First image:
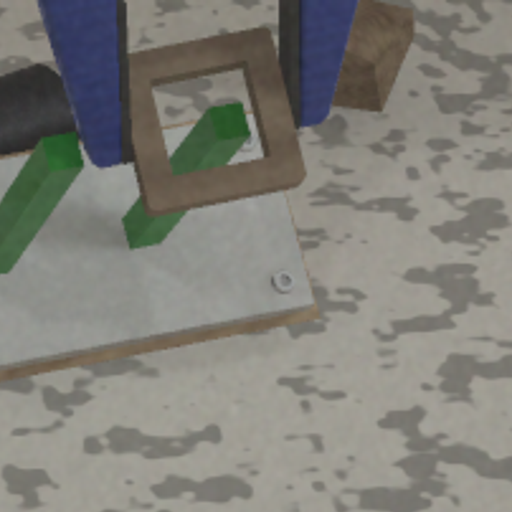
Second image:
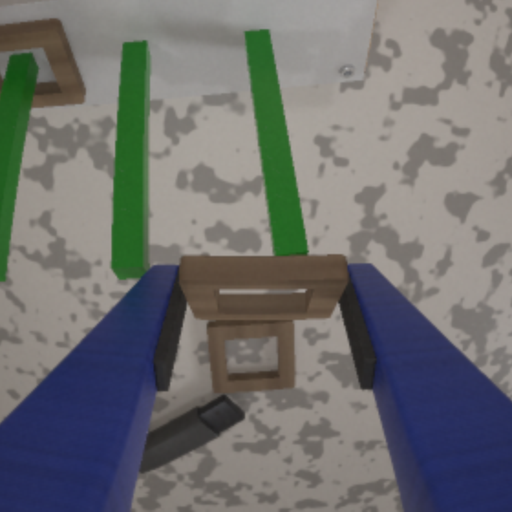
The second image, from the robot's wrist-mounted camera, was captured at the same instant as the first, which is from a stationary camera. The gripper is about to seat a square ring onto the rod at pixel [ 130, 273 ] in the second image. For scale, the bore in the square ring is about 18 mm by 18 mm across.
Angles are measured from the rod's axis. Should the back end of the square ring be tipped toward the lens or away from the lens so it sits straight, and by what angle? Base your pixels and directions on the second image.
Toward the lens, 2°
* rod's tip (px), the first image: x=63, y=151
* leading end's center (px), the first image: x=205, y=126
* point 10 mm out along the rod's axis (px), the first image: x=76, y=132
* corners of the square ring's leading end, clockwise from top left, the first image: x=108, y=65, x=264, y=33, x=302, y=187, x=145, y=219
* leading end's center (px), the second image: x=262, y=280
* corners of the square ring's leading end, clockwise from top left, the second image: x=179, y=254, x=347, y=253, x=328, y=298, x=196, y=299
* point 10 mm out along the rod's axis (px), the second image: x=131, y=320
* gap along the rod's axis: 3.4 mm
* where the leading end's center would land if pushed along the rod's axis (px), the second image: x=260, y=264
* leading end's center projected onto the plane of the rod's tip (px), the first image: x=200, y=132
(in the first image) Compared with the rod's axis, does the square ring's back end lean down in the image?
yes
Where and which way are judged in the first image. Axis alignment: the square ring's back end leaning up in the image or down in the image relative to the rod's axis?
down
